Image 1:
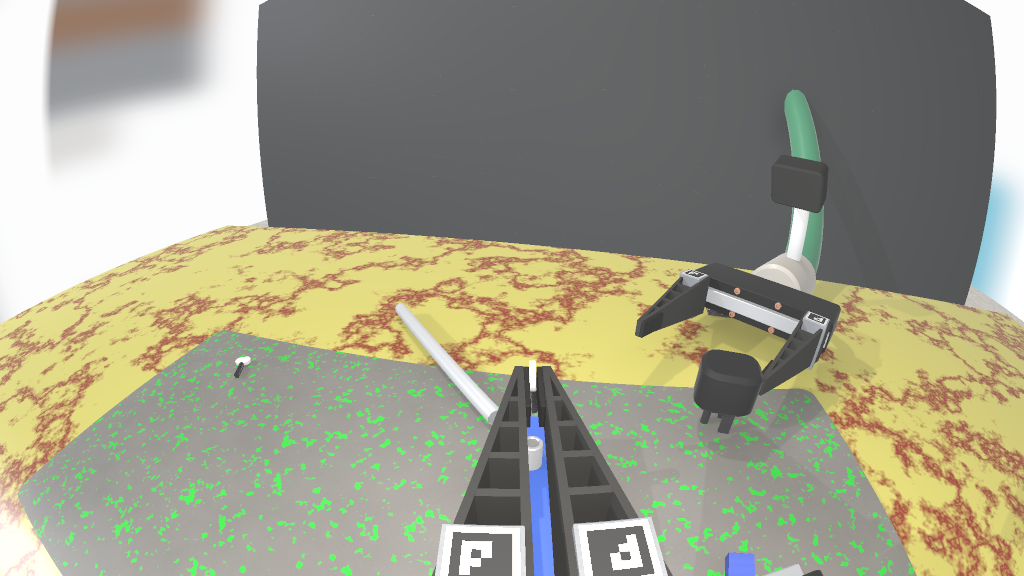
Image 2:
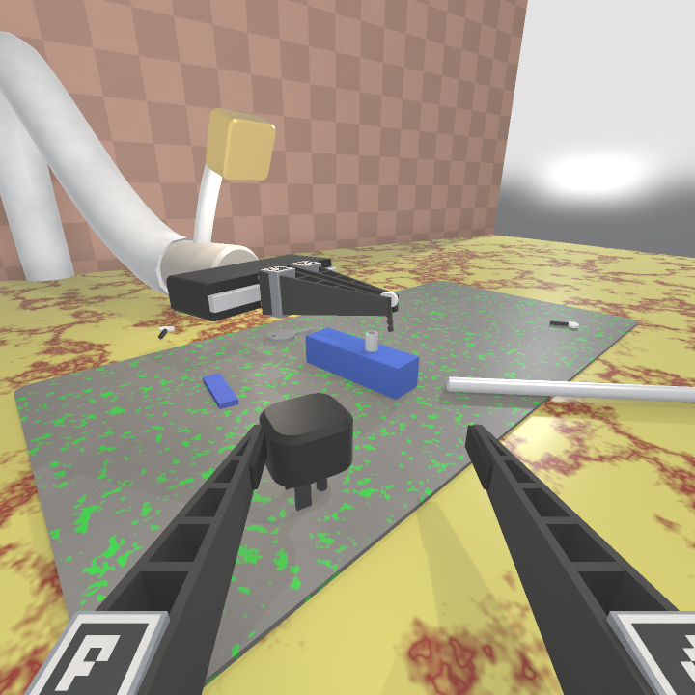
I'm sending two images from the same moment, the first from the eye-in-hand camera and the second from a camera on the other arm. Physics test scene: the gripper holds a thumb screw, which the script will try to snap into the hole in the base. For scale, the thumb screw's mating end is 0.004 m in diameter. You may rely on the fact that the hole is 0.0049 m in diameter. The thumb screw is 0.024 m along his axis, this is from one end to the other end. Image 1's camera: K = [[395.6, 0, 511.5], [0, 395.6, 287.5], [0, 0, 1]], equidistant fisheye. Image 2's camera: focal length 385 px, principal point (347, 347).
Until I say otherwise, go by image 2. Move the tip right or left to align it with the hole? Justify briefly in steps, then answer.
Tip at (390, 331), hole at (372, 332)
Gap along the axis ≈ 4.5 mm
Pushed straight in, it lands at (390, 338)
Its miss has a component of 18.5 px right
Scale that way ≈ 1.61 px/mm
Offset = 18.5 / 1.61 = 11.5 mm
So: left
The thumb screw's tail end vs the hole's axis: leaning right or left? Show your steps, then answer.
Tip at (390, 331)
20 mm back along its center line: (388, 298)
If it were straight, that would be at (392, 299)
The difference has a component of 4.1 px left
At about 1.69 px/mm, that's 4.1 / 1.69 = 2.4 mm
Its tail end leans asin(2.4 / 20) = 7° that way, so its tip points right
So: left
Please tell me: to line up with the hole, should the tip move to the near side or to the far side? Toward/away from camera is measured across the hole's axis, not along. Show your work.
Image 2: tip at (390, 331), hole at (372, 332)
Image 1: tip at (533, 409), hole at (532, 442)
Let g be the gap along the axis, d the offset away from image 2's camera, and s the offset to the right in image 2
s ≈ 11.5 mm
In image 2 it looks 1.2 mm out along the axis: 0.94 g + 0.35 d - 0.01 s = 1.2
In image 1 it looks -0.1 mm across the axis (right is positive): -0.81 d - 0.58 s = -0.1
Solving: g = 4.4 mm, d = -8.1 mm
So: far side
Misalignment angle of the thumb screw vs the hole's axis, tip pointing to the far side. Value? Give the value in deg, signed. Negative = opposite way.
-8
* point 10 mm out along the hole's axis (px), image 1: (533, 422)
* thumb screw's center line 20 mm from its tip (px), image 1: (532, 374)
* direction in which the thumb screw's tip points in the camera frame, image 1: [0.05, 0.85, 0.53]
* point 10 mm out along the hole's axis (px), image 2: (372, 317)
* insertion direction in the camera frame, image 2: [-0.01, 0.92, 0.39]
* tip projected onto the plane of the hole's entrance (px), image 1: (533, 418)
